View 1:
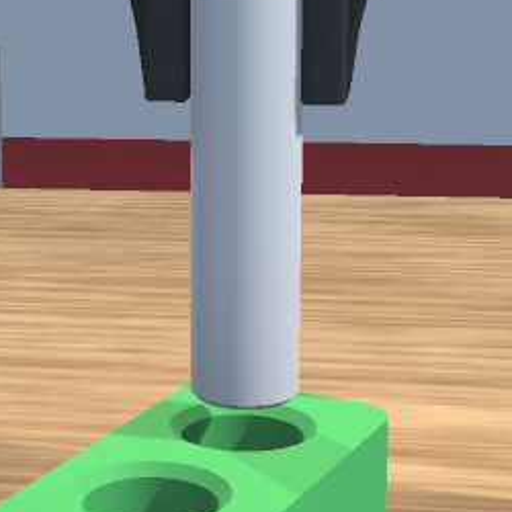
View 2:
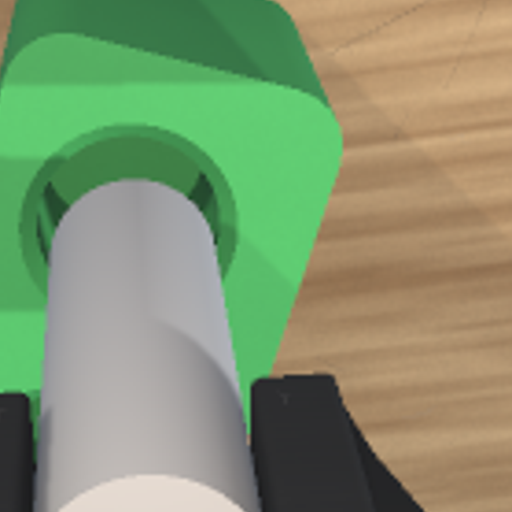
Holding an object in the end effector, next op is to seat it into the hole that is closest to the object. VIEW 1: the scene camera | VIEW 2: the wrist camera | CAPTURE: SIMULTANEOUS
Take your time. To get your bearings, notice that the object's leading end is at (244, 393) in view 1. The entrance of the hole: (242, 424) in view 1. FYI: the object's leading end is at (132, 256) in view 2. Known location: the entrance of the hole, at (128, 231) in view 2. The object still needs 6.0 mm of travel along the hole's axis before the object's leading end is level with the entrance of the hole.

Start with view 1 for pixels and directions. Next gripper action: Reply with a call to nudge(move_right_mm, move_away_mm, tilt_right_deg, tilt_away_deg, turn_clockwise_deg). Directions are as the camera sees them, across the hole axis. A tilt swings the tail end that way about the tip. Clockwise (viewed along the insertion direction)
nudge(-0.2, 0.8, 0, 0, 0)

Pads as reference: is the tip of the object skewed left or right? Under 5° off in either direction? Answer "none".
none
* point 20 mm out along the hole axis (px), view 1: (243, 314)
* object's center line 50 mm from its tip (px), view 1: (246, 108)
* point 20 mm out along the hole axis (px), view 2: (131, 296)
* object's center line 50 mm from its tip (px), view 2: (143, 459)
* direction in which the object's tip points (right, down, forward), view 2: [0.03, -0.46, 0.89]
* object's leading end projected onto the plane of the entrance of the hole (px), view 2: (131, 237)
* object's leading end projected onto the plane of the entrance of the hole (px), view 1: (244, 426)
